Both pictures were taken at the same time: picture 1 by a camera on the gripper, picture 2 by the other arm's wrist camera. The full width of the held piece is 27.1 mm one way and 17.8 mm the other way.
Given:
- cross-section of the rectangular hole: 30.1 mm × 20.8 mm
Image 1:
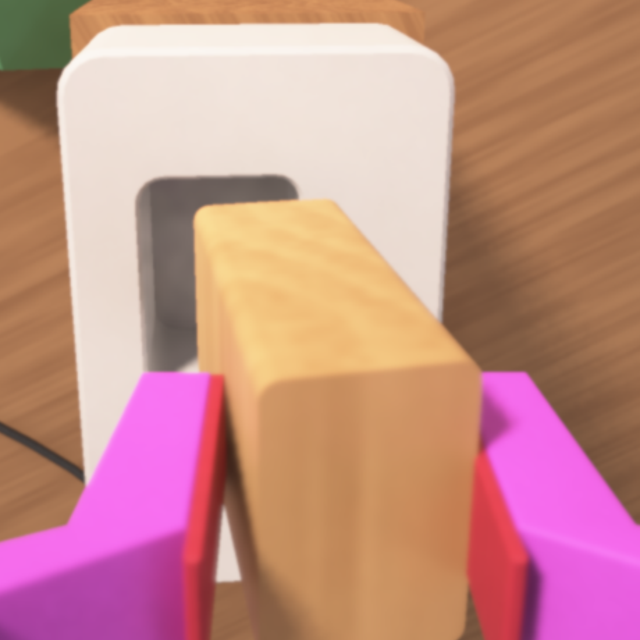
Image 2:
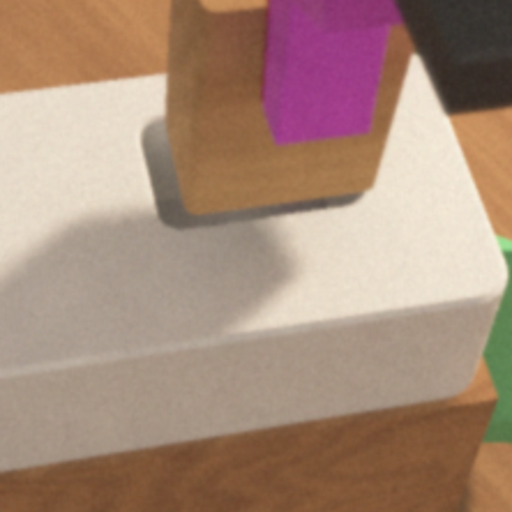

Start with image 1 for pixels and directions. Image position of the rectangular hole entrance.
[221, 287]
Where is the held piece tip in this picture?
[268, 306]
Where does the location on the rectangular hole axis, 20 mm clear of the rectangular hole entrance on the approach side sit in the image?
[224, 358]
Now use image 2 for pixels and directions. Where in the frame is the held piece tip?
[269, 149]
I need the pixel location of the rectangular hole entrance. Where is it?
[249, 160]
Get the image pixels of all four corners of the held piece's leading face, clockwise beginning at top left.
[161, 109], [347, 86], [378, 189], [186, 216]
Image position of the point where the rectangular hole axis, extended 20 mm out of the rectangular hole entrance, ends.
[258, 62]
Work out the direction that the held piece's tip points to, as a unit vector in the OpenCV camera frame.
[-0.09, 0.44, 0.89]
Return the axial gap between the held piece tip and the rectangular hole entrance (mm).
8.6 mm
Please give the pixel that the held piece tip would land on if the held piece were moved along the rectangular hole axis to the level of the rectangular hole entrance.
[265, 189]
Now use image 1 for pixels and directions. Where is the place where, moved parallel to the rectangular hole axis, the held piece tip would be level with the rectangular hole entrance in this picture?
[264, 279]
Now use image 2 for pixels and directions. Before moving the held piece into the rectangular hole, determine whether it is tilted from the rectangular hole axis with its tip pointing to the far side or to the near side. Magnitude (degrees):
far side, 7 degrees
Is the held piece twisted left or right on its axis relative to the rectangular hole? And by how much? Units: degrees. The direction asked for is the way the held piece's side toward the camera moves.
0 degrees
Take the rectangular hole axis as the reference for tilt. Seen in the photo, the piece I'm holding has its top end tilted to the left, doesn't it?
No
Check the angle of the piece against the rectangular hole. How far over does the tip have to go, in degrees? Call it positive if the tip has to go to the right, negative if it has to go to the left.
+2°
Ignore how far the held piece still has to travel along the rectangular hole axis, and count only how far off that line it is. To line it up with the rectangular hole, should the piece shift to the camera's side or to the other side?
the other side
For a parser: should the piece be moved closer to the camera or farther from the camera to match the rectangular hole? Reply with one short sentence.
It should be moved farther from the camera.
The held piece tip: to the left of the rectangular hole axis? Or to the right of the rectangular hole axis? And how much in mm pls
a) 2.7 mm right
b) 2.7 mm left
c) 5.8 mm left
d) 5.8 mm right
a
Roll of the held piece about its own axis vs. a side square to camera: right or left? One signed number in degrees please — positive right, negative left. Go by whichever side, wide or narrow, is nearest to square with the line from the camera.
+21
